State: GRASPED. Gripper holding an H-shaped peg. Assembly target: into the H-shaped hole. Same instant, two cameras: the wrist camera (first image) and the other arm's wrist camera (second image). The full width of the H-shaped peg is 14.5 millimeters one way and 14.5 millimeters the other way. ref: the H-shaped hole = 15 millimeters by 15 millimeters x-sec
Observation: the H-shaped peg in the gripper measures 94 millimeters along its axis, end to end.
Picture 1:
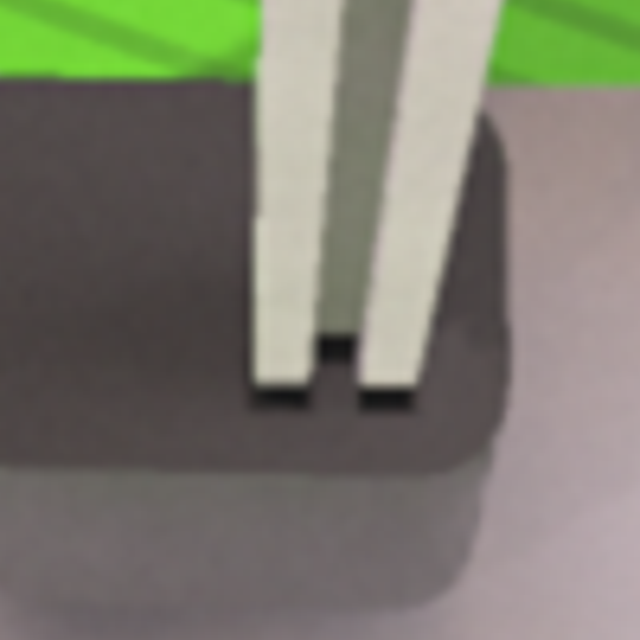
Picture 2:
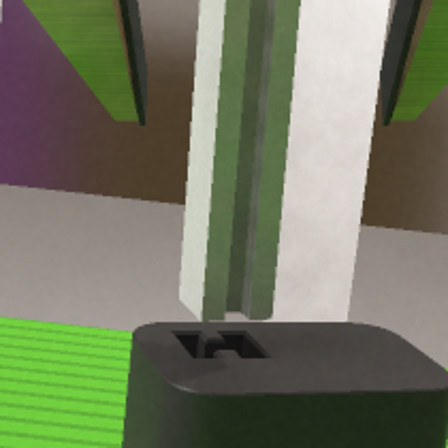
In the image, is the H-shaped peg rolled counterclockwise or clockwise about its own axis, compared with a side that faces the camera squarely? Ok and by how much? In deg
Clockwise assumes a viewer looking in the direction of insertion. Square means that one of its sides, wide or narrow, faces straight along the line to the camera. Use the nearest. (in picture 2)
Counterclockwise, 20.7 degrees
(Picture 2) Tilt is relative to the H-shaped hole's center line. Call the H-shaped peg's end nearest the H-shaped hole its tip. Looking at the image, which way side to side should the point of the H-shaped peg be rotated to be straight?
Left
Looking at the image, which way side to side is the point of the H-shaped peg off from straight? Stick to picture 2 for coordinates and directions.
Right
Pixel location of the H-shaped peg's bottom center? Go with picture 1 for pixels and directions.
[335, 306]
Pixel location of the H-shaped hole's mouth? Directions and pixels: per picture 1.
[334, 330]
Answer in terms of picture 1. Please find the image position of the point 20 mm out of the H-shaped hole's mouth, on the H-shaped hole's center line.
[336, 258]
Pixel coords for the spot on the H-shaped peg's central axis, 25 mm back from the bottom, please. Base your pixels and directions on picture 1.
[346, 208]
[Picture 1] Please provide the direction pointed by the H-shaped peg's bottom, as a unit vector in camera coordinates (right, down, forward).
[-0.03, 0.39, 0.92]
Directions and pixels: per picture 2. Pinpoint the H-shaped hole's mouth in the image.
[220, 343]
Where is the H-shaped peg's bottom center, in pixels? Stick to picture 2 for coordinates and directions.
[224, 308]
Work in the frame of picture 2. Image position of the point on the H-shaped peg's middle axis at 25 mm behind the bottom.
[234, 185]
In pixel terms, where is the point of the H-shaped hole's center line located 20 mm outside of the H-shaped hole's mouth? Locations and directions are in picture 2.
[231, 247]
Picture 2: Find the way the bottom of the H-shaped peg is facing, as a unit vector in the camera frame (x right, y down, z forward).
[-0.08, 0.97, 0.22]
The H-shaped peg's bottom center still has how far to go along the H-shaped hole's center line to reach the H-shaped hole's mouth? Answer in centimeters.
0.73 cm
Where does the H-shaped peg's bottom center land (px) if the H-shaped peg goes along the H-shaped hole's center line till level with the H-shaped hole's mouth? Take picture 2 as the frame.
[220, 343]
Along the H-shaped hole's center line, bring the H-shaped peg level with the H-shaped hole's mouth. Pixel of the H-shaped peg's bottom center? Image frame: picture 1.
[334, 331]
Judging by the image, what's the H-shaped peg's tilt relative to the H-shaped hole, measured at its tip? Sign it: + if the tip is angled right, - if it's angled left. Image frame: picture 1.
-1.8°
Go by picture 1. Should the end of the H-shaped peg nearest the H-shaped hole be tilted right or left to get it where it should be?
right
